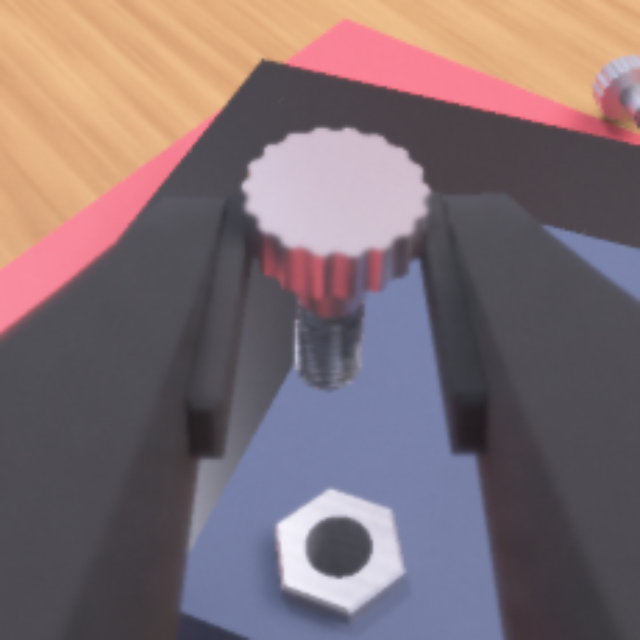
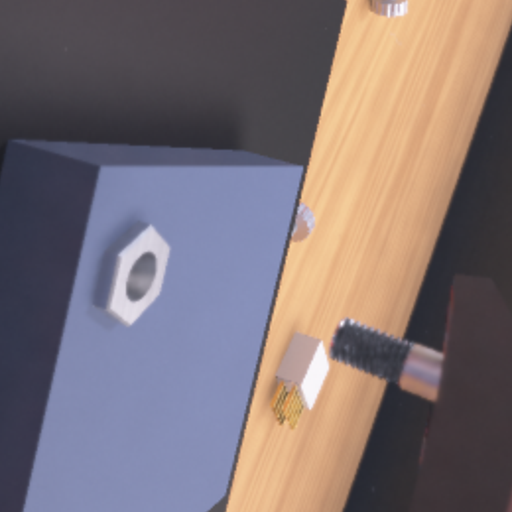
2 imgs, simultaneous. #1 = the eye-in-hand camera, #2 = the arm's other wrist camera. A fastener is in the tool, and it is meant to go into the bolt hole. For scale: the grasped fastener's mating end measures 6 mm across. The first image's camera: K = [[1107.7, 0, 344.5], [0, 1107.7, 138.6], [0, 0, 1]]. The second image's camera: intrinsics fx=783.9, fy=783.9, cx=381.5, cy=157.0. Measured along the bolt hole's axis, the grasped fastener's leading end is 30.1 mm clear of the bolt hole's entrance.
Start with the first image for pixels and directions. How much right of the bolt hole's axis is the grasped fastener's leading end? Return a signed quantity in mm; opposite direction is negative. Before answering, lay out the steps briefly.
Tip at (327, 365), bolt hole at (338, 546)
Gap along the axis ≈ 30.1 mm
Pushed straight in, it lands at (331, 549)
Its miss has a component of 7.7 px left
Scale that way ≈ 9.34 px/mm
Offset = 7.7 / 9.34 = 0.8 mm
Final answer: -0.8

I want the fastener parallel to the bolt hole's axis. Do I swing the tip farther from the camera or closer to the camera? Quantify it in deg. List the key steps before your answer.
Tip at (327, 365)
20 mm back along its center line: (335, 205)
If it were straight, that would be at (324, 198)
The difference has a component of 7.0 px closer to the camera
At about 8.52 px/mm, that's 7.0 / 8.52 = 0.8 mm
Its tail end leans asin(0.8 / 20) = 2° that way, so its tip points farther from the camera
Final answer: closer, 2°

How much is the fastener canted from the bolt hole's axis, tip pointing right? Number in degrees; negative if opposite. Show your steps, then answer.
Tip at (327, 365)
20 mm back along its center line: (335, 205)
If it were straight, that would be at (324, 198)
The difference has a component of 11.0 px right
At about 12.75 px/mm, that's 11.0 / 12.75 = 0.9 mm
Its tail end leans asin(0.9 / 20) = 3° that way, so its tip points left
Final answer: -3

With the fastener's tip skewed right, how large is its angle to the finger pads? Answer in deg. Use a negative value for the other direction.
-2
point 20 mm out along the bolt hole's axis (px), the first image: (337, 431)
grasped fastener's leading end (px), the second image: (337, 337)
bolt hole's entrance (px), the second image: (141, 276)
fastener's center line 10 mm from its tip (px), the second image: (408, 365)
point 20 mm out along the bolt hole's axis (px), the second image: (269, 318)
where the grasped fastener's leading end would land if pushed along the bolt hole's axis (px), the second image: (140, 273)
